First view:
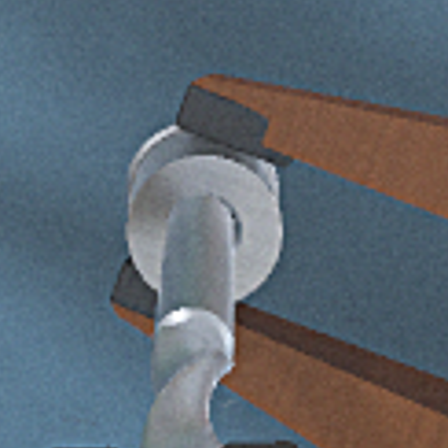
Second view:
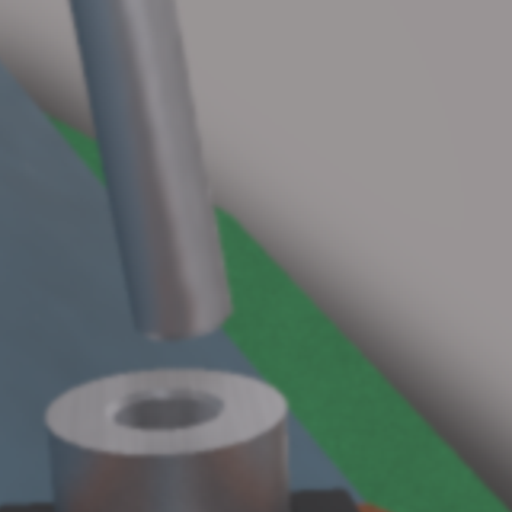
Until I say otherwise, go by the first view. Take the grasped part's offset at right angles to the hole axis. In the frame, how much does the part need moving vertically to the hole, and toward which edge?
3.0 mm, toward the bottom edge
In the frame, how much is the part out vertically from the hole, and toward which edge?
3.0 mm, toward the top edge
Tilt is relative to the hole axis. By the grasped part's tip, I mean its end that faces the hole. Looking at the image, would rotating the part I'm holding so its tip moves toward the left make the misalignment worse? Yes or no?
No
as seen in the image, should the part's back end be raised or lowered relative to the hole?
it should be raised.
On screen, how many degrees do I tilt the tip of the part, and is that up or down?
6.9°, down
